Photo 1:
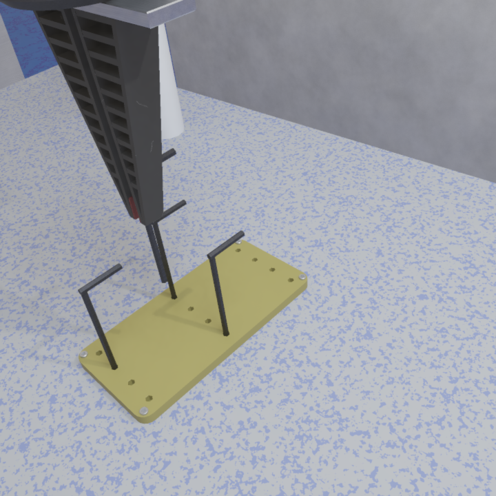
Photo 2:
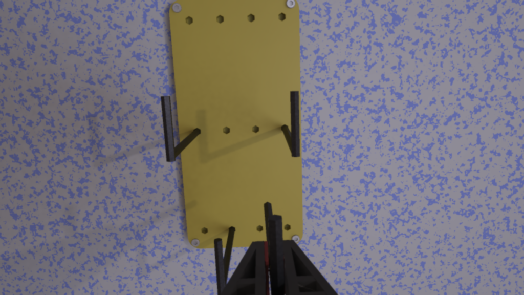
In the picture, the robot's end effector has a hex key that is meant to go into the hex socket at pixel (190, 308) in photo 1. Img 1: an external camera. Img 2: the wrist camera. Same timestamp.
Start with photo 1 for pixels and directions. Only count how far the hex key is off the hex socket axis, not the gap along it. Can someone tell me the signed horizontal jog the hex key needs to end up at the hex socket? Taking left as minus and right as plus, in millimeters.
+13.0 mm
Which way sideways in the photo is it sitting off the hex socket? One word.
left
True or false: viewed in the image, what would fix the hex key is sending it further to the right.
True
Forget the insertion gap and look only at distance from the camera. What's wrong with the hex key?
Too close to the camera.
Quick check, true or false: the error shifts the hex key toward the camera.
True
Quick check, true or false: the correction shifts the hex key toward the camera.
False
